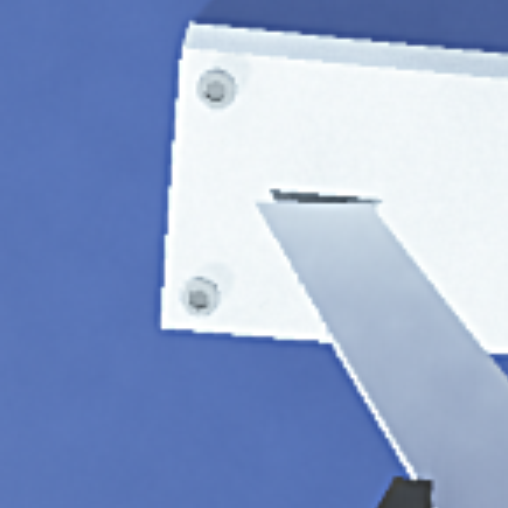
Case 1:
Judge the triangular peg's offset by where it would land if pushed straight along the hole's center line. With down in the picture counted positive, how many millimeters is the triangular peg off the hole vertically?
-5.9 mm
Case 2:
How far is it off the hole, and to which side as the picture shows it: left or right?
2.5 mm to the left
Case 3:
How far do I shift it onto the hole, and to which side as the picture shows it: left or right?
2.5 mm to the right
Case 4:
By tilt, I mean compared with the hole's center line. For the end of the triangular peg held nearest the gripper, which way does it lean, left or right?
right
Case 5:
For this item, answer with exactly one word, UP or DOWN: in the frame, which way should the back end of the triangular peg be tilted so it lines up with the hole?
UP
